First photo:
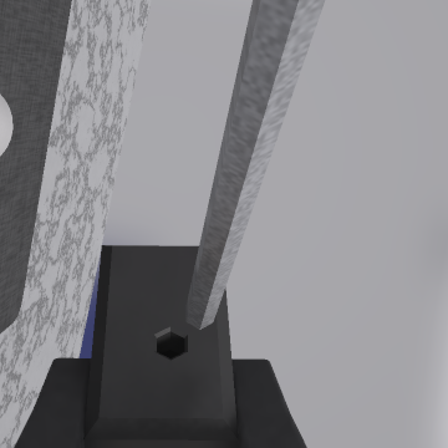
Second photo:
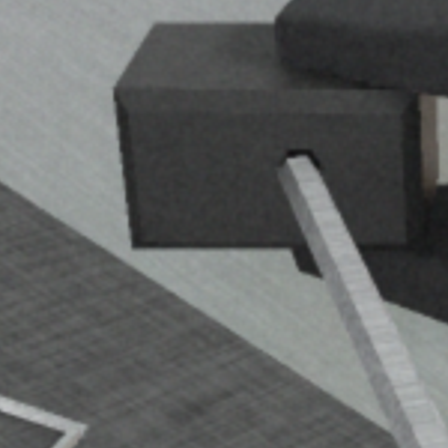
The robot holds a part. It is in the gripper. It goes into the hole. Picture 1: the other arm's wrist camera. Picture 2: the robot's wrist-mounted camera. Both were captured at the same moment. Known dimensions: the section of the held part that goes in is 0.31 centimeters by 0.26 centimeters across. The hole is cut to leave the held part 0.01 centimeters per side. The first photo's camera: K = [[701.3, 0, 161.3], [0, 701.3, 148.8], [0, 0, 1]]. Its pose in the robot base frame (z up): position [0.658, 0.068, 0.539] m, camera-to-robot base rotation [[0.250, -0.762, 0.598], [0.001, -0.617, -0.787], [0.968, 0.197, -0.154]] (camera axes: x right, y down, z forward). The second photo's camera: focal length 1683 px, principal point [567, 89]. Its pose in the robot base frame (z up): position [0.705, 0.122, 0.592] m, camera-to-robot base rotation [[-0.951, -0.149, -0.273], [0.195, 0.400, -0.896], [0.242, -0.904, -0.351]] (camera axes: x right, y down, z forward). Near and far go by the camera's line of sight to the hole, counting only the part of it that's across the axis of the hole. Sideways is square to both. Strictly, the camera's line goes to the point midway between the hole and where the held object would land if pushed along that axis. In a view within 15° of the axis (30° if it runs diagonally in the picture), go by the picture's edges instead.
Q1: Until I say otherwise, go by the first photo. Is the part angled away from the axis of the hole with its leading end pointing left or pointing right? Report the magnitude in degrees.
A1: 3.1° left
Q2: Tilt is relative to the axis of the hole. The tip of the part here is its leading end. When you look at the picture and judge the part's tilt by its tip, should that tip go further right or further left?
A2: The tip should go further right.
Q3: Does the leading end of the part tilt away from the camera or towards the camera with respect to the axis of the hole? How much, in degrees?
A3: 19.5° away
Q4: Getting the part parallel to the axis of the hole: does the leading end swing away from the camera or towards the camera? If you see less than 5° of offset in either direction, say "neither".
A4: Towards
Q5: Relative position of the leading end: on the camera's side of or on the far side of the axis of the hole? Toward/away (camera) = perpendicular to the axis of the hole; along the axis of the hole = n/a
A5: Camera's side
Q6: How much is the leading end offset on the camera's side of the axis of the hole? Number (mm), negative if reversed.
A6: 0.8
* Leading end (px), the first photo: [199, 315]
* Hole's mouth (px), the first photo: [170, 343]
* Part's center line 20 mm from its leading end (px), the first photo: [222, 233]
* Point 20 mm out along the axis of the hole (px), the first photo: [173, 206]
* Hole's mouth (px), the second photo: [299, 168]
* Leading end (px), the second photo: [297, 172]
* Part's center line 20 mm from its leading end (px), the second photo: [353, 290]
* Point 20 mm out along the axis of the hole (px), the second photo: [255, 296]
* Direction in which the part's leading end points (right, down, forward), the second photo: [-0.33, -0.35, 0.88]
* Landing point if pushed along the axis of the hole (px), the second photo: [309, 138]
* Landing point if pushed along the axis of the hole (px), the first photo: [197, 350]
